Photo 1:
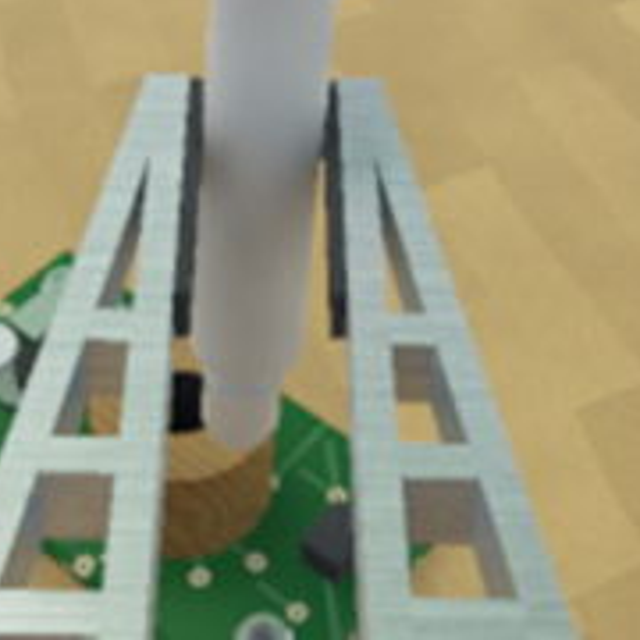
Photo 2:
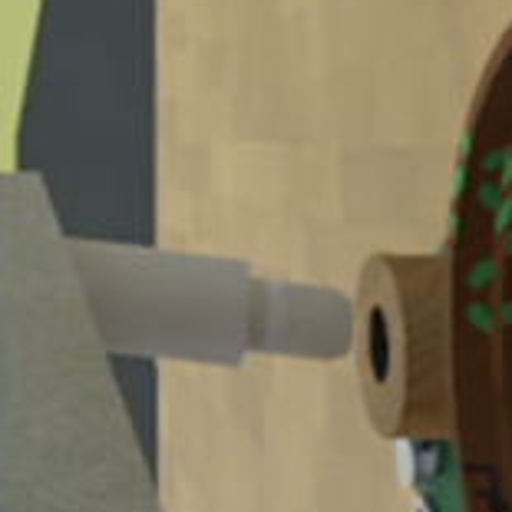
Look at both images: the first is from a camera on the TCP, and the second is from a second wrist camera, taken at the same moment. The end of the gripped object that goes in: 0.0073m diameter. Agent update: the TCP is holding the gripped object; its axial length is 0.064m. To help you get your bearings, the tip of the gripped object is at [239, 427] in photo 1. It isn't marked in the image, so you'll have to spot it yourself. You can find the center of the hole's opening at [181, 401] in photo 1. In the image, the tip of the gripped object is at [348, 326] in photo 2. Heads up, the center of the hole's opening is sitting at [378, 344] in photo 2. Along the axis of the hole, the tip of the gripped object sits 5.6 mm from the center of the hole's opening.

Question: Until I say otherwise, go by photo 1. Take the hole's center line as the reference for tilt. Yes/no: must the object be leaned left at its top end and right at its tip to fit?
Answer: yes
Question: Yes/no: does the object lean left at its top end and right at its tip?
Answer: no
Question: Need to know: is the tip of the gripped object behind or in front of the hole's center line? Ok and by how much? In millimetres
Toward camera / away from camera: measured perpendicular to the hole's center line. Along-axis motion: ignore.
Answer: 8.0 mm in front
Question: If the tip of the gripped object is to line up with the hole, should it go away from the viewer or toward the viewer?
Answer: Away
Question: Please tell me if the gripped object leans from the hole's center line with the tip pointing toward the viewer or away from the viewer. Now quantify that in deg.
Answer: 6° toward
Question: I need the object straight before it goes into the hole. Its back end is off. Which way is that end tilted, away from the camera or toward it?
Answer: Away from the camera.
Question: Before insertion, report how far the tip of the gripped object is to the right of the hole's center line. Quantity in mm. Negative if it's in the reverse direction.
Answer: +5.6
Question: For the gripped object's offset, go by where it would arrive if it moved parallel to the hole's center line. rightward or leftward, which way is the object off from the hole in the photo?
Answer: rightward
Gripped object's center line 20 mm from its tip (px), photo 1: [252, 258]
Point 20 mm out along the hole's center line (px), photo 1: [178, 255]
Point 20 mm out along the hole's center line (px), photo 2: [189, 339]
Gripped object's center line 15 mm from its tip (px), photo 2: [197, 307]
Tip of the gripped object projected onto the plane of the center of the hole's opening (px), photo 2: [404, 327]
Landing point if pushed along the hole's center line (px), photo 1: [238, 467]
